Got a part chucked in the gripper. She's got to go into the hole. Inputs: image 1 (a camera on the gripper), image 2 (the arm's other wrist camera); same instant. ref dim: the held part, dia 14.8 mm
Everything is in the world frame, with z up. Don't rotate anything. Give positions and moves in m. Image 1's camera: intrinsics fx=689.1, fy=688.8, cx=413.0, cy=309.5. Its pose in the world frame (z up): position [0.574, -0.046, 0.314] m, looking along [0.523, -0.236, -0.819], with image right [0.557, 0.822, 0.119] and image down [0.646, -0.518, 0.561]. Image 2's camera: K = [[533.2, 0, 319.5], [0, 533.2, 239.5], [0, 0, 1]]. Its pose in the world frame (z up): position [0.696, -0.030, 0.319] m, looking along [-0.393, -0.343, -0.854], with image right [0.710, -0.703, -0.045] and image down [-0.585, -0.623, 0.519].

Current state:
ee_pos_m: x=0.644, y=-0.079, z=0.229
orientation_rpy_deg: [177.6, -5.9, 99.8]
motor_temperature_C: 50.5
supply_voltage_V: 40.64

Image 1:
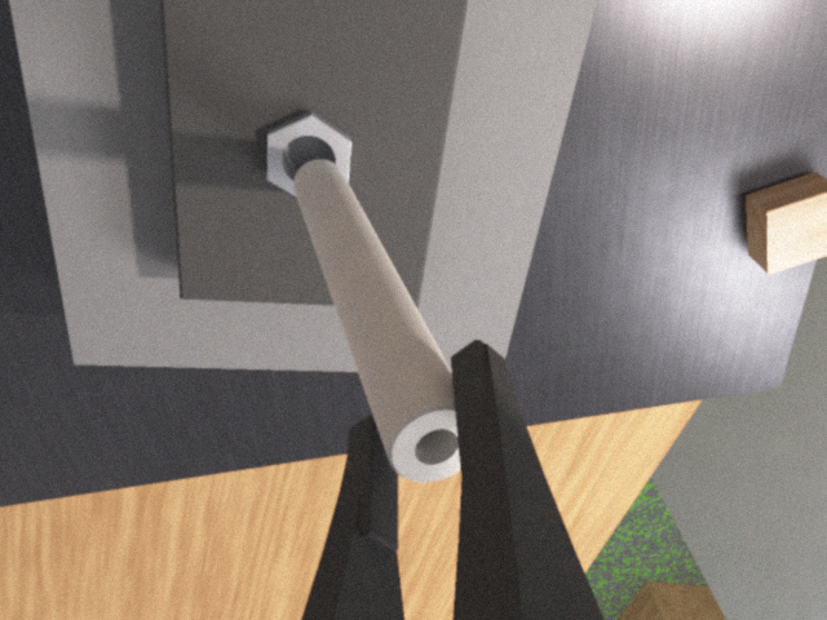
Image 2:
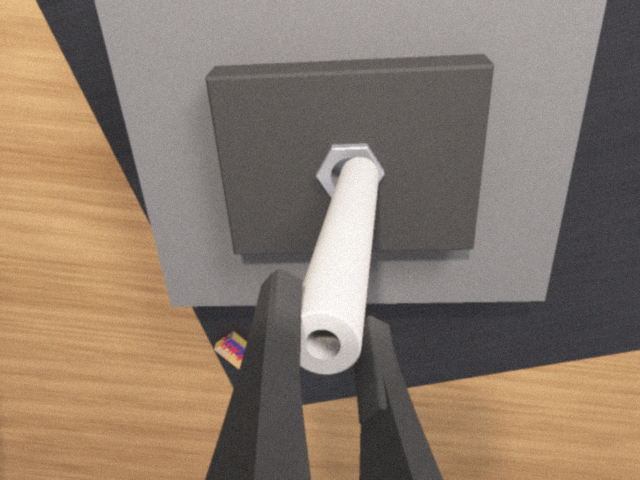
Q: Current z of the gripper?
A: 0.229 m
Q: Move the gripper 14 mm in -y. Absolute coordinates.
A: x=0.644, y=-0.093, z=0.229
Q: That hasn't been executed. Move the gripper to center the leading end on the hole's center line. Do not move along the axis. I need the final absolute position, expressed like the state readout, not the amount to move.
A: x=0.639, y=-0.079, z=0.229
